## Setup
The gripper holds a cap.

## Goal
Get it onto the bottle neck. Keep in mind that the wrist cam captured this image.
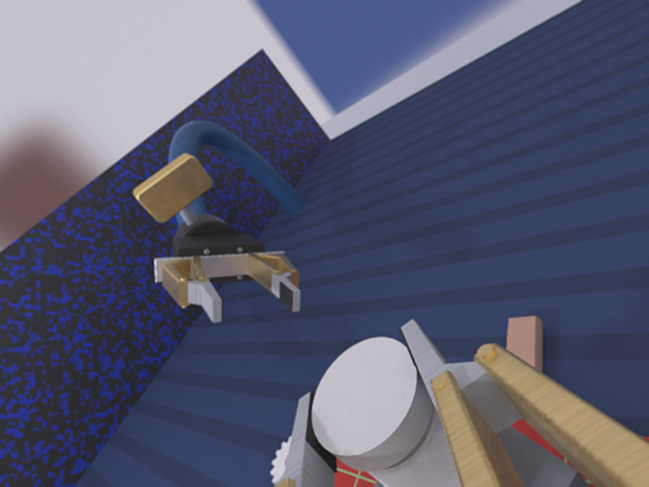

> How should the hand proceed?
It's lined up and straight, so slide it straight on.
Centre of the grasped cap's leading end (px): x=378, y=406
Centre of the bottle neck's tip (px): x=387, y=414
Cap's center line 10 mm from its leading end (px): x=363, y=392
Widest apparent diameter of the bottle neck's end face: 106 px
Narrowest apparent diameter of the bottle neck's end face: 81 px
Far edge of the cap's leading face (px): x=348, y=378
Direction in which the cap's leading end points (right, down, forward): [0.60, 0.69, 0.40]
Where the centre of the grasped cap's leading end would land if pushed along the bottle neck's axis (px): x=387, y=414
